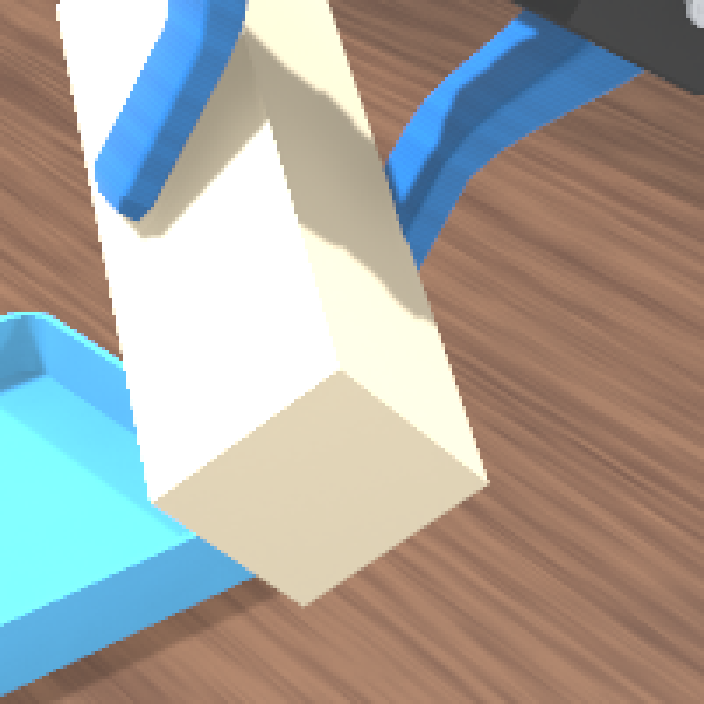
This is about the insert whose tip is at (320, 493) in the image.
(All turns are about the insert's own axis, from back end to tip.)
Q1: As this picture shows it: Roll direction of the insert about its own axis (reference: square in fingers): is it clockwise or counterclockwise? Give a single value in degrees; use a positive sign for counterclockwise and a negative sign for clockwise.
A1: -16
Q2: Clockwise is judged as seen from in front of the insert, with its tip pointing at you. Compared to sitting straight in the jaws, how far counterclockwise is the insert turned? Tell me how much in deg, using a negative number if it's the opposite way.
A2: -16
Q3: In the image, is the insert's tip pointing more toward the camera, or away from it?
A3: Toward
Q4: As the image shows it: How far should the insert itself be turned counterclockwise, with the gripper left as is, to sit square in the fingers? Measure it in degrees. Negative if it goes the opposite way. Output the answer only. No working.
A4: 16
